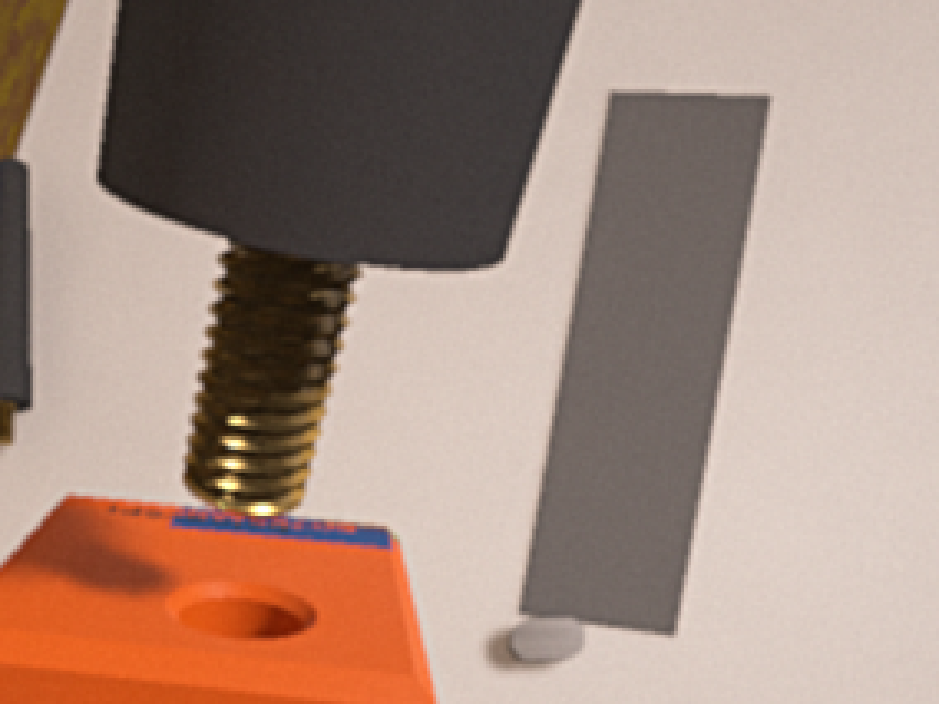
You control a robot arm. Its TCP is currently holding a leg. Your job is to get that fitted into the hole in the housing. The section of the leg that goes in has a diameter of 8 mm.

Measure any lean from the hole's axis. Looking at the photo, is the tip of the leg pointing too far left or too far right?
It's pointing too far left.
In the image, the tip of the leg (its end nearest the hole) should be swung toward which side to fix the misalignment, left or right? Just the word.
right
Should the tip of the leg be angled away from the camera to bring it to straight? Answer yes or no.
no
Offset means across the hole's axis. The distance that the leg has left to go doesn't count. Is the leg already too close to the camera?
Yes
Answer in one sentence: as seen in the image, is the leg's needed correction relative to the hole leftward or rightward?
Its needed correction is rightward.
